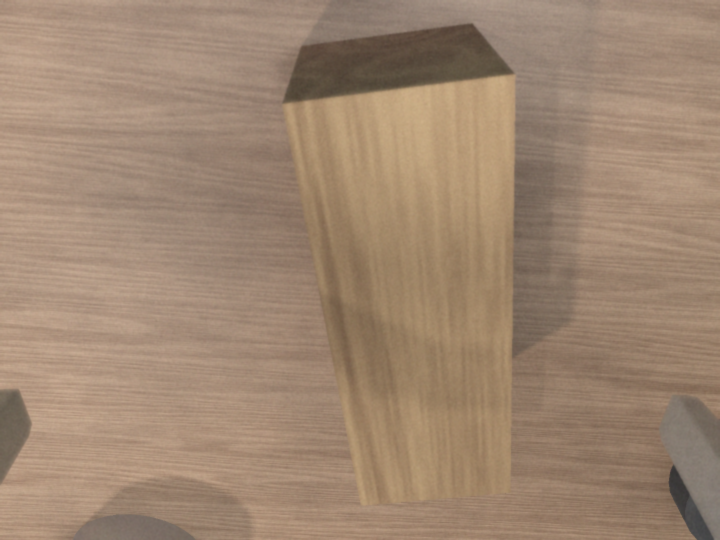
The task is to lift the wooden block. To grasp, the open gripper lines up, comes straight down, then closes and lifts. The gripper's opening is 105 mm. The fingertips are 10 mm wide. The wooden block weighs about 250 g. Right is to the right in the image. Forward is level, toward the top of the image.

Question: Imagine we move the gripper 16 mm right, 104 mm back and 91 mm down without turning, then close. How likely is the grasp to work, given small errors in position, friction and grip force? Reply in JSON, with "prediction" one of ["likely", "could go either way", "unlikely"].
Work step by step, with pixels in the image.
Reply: Open fingertips: (257, 431) and (532, 433)
Their height above the table: 29 mm
Way in: clear.
The fingers overlap it by 28 mm from their tips.
Width at the pads: 51 mm
Once gripped, the pads press on it head-on.
Weight: about 250 g
Center of mass: (412, 283), 70 mm horizontally from the middle of where it's gripped
The pads can hold that.
Answer: {"prediction": "likely"}

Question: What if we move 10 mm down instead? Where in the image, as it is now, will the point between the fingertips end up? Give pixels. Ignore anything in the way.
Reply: (348, 369)

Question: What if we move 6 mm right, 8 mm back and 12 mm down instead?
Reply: (381, 394)

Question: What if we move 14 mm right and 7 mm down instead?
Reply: (427, 381)

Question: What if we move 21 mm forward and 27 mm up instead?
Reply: (344, 454)

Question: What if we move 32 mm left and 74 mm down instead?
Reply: (230, 208)

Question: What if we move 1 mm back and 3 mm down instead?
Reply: (348, 401)

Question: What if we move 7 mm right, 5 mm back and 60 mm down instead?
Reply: (379, 248)
